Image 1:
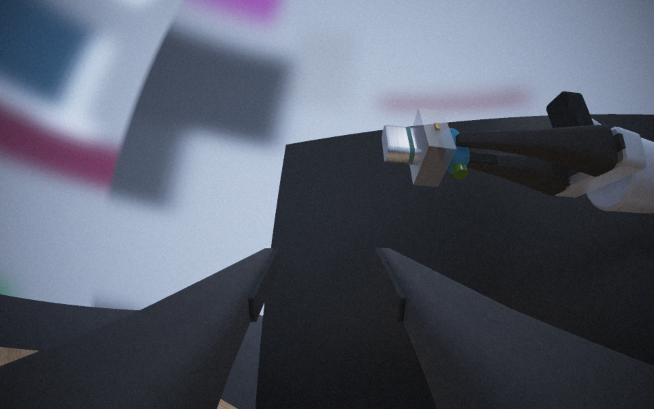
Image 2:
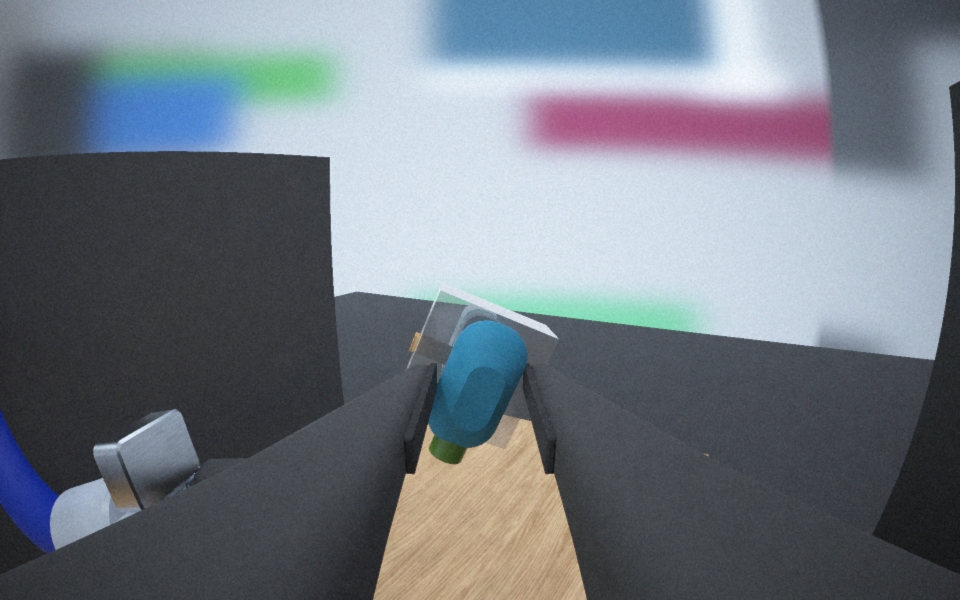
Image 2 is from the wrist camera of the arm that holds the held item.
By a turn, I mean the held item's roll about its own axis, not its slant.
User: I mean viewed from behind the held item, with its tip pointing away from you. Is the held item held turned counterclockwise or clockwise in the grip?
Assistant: clockwise

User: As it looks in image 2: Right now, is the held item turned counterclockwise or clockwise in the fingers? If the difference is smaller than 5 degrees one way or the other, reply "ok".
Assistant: clockwise

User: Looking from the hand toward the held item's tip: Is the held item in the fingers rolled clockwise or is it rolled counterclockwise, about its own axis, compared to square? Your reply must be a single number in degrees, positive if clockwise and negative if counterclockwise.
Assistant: 23

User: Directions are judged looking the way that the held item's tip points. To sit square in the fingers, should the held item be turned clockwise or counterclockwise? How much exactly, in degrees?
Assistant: 23 degrees counterclockwise

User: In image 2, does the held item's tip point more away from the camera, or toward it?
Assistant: away
